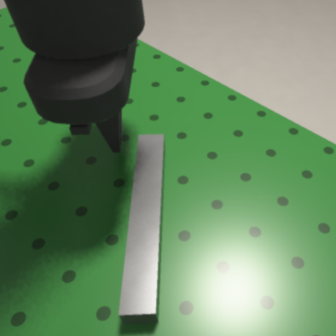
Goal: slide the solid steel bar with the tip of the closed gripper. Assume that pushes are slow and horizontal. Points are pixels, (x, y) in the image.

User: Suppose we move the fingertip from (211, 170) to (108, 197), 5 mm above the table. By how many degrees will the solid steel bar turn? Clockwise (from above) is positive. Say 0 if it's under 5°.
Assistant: -34
